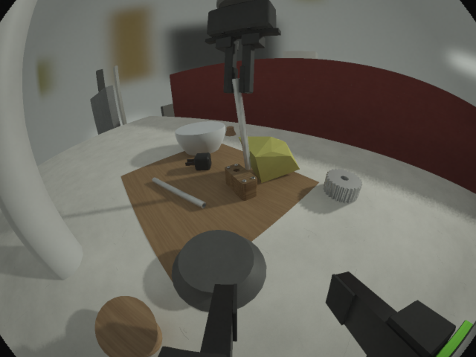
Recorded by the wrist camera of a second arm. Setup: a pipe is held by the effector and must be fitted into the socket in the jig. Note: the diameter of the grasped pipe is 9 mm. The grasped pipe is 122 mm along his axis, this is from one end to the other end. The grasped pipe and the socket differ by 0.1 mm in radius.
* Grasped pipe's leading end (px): (248,168)
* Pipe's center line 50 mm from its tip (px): (243,134)
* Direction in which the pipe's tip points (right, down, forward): [0.14, 0.83, 0.54]
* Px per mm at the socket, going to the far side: 0.3
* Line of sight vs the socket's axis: 61 degrees
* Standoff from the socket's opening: 2.3 mm
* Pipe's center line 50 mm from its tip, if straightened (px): (247,134)
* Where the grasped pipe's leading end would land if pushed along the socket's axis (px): (248,169)
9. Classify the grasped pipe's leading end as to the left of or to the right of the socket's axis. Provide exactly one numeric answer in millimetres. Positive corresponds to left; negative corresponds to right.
-16.5
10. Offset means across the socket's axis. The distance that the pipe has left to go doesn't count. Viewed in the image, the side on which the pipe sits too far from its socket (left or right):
Right
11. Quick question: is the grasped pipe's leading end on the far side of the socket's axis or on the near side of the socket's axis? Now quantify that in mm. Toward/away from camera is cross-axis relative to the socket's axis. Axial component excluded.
Hard to tell from this view: probably between 4.0 mm to the near side and 9.0 mm to the far side. A closer look or another angle would help.
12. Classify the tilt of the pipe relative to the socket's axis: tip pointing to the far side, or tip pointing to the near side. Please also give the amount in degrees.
Far side, 1 degree
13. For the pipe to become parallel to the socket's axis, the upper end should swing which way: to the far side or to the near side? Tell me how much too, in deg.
Far side, 1 degree
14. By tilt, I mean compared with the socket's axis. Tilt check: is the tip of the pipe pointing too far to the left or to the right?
right
